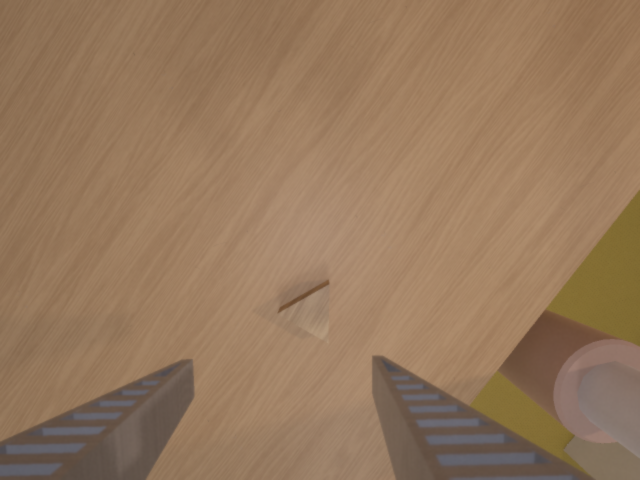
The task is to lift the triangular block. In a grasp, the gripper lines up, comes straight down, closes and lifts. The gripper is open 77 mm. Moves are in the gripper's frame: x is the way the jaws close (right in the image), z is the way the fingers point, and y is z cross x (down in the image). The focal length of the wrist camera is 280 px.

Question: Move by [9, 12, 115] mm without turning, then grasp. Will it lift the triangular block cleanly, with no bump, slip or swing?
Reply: Yes.

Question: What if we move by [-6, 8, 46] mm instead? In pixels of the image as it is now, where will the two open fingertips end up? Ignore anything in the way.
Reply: [219, 347] and [347, 345]

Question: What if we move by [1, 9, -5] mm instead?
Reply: [192, 404] and [378, 400]

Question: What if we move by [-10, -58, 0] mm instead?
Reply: [163, 244] and [348, 241]

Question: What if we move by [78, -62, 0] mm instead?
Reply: [375, 231] and [557, 228]

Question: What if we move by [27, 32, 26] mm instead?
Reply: [268, 407] and [412, 404]

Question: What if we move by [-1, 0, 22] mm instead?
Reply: [210, 353] and [361, 350]

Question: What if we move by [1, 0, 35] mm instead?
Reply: [223, 342] and [361, 339]

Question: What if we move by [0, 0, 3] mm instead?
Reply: [197, 373] and [370, 370]
